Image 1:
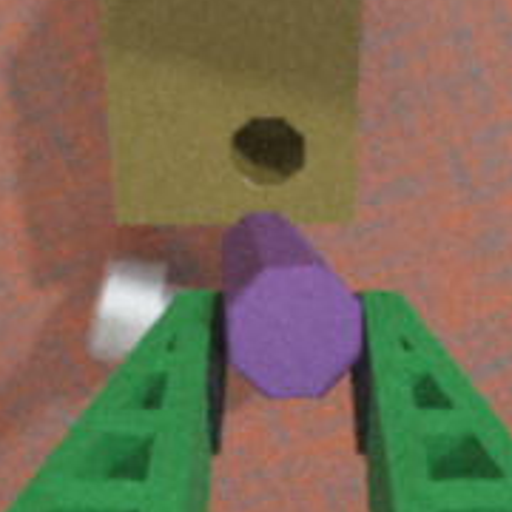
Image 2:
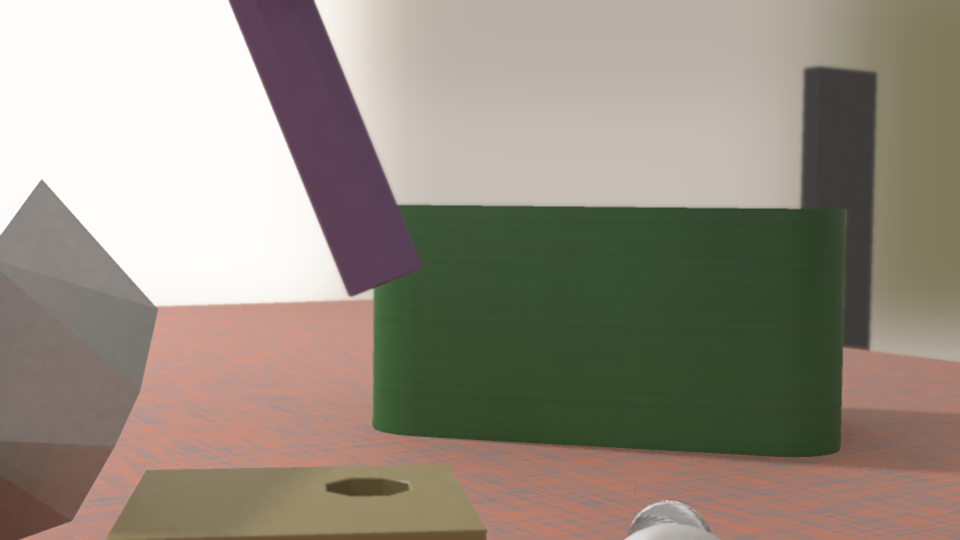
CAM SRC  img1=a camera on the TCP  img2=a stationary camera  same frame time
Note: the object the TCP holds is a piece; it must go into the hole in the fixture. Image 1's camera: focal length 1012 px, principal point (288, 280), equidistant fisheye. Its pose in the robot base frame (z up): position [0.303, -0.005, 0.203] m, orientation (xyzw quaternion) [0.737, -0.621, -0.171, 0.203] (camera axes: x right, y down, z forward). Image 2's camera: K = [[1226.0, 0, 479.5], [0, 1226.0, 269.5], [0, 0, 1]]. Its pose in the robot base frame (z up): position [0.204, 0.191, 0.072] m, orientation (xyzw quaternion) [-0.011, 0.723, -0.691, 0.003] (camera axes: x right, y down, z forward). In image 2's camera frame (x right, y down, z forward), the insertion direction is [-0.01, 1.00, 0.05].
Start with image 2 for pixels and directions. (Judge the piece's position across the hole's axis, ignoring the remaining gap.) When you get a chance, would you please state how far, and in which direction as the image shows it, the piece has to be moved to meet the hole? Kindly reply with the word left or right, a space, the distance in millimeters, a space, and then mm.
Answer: left 2.7 mm

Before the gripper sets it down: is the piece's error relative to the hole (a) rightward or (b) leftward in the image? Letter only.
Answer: a

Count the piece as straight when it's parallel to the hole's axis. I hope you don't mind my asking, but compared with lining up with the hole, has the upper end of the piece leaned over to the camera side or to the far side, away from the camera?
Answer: Far side

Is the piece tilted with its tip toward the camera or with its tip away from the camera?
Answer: It's tilted 2.8° with its tip toward the camera.

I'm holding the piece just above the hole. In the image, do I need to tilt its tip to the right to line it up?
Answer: No

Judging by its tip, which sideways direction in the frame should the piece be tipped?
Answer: Left
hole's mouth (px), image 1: (267, 152)
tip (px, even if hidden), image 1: (262, 252)
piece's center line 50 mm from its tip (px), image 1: (283, 305)
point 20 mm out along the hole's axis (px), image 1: (265, 198)
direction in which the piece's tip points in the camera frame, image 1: [-0.07, -0.15, 0.99]
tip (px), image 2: (385, 283)
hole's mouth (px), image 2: (368, 486)
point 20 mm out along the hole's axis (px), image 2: (369, 369)
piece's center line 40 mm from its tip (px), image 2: (295, 62)
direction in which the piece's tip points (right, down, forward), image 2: [0.37, 0.93, 0.03]
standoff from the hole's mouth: 34.5 mm
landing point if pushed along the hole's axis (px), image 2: (384, 486)
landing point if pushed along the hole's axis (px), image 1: (266, 164)
